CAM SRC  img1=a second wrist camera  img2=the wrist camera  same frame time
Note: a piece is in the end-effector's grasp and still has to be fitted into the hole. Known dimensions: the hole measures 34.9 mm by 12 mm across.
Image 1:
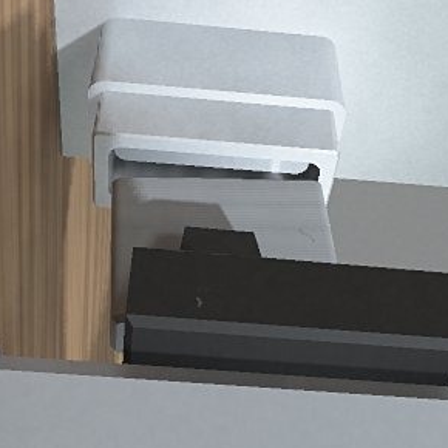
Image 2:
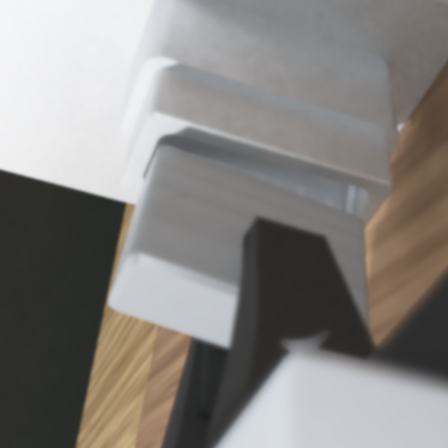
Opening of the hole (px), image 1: (213, 181)
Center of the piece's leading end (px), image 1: (215, 195)
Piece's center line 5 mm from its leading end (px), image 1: (218, 220)
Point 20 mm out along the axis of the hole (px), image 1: (210, 274)
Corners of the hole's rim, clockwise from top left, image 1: (108, 146), (322, 163), (309, 213), (108, 198)
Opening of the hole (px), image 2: (257, 187)
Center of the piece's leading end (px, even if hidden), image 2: (253, 204)
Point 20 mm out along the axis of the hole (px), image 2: (255, 289)
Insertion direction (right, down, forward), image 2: [-0.01, -0.70, 0.72]
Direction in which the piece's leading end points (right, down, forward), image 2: [0.04, -0.58, 0.81]
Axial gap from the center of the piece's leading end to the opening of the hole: 3.6 mm
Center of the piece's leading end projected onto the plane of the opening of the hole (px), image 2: (254, 187)
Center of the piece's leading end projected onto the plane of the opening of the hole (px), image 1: (216, 180)

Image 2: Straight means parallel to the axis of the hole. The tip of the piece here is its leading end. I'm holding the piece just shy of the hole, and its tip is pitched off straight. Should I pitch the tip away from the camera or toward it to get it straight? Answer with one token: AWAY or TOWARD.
TOWARD

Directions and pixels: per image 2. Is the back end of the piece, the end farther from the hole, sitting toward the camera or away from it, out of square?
Toward the camera

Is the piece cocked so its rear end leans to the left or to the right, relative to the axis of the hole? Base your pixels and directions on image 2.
Left

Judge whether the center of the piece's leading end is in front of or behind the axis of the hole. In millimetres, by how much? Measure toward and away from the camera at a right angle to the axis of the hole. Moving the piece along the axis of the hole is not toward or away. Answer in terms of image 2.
0.0 mm
